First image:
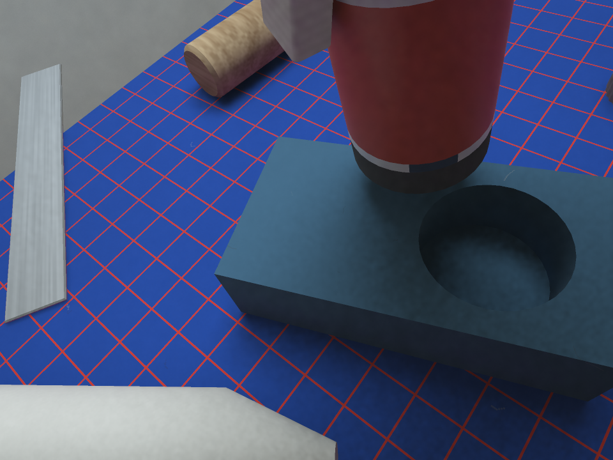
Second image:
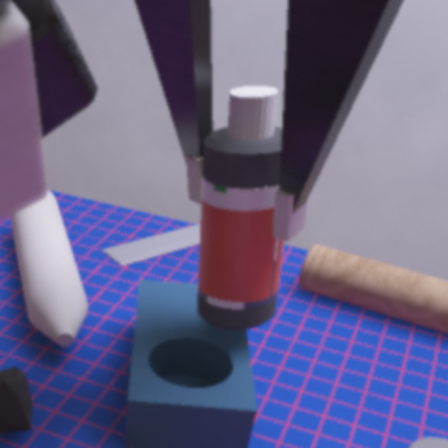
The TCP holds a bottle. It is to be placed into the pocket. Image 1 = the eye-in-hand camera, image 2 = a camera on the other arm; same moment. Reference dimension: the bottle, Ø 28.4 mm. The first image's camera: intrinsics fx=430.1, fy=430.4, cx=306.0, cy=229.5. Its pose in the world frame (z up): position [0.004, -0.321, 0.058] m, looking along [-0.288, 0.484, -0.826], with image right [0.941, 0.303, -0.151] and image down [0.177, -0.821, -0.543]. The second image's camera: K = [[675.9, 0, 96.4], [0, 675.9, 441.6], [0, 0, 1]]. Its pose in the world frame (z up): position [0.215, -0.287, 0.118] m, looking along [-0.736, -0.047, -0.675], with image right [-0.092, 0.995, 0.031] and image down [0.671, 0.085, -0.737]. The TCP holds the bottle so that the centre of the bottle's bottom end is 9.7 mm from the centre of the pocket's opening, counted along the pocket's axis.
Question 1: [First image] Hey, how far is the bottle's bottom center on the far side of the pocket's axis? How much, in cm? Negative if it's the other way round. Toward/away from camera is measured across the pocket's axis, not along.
1.48
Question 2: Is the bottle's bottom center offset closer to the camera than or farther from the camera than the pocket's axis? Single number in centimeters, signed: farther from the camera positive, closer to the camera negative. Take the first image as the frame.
1.48
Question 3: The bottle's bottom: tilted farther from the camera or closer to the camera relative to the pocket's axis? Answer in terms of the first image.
Farther
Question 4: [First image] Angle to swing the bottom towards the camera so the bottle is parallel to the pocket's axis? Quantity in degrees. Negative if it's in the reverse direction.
5
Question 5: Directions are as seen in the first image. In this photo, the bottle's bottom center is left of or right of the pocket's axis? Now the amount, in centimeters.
Left, 1.92 cm
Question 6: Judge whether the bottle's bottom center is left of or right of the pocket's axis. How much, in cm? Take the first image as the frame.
Left, 1.92 cm
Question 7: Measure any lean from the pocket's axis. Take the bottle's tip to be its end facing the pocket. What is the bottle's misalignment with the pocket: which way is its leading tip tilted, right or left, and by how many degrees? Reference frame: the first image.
Right, 4 degrees
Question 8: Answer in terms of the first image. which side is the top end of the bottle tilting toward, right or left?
left
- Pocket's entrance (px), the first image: [494, 242]
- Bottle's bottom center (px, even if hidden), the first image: [418, 144]
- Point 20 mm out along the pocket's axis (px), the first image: [518, 180]
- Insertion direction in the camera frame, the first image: [0.15, 0.54, 0.83]
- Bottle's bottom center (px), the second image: [235, 314]
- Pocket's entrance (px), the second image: [190, 362]
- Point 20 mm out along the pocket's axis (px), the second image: [197, 313]
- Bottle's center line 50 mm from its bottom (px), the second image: [246, 173]
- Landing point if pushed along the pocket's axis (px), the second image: [231, 336]
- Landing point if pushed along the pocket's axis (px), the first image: [416, 173]
